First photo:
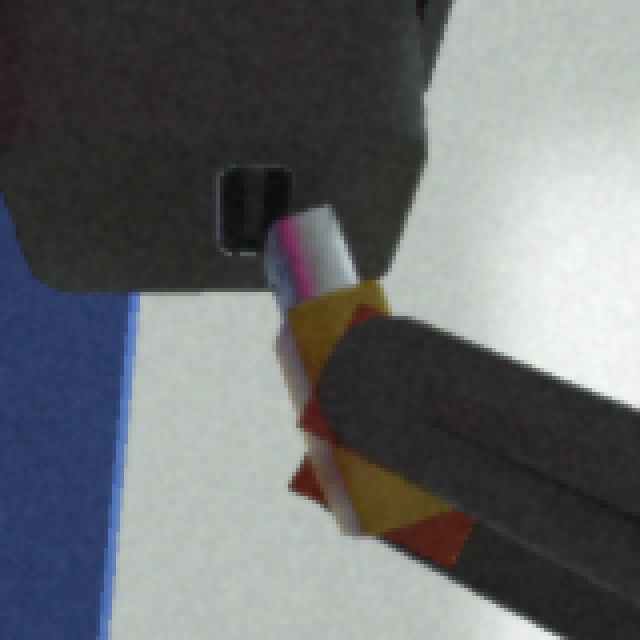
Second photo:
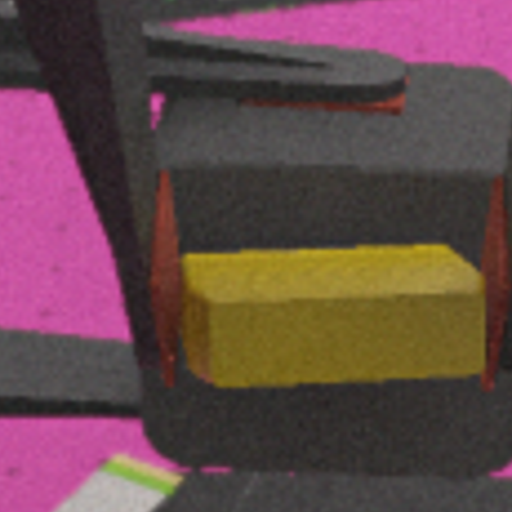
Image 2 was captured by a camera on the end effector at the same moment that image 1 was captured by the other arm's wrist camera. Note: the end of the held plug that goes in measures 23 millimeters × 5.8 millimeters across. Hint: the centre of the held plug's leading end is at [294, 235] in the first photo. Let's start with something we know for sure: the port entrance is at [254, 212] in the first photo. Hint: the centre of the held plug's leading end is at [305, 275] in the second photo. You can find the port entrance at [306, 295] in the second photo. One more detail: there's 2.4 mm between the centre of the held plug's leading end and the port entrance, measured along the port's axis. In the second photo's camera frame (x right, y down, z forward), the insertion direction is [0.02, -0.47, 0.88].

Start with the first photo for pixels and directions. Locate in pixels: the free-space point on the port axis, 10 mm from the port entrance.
[257, 315]
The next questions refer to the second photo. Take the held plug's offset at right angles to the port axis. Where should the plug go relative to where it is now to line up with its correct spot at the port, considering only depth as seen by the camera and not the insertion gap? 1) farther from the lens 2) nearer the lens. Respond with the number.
1
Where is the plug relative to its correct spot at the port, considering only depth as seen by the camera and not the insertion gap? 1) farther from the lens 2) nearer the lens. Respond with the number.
2
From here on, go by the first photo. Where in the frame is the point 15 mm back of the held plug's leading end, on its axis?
[346, 388]
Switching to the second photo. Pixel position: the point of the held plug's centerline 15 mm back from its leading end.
[327, 306]
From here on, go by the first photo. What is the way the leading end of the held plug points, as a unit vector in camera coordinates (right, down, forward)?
[-0.30, -0.90, 0.33]
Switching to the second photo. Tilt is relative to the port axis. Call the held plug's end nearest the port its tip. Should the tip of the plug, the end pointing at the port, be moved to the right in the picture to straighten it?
Yes
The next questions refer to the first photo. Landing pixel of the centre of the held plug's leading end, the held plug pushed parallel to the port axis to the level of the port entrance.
[293, 210]
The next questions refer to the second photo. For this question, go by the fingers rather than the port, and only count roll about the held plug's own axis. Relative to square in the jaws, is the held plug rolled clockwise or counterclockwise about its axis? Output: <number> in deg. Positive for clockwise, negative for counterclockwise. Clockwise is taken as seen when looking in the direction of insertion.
-1
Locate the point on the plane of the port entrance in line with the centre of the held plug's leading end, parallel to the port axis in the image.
[305, 264]
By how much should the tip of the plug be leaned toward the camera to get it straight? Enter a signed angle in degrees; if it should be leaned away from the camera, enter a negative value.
17°
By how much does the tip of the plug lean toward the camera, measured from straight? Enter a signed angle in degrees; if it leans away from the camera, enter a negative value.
-17°
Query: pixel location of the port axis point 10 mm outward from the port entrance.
[304, 344]
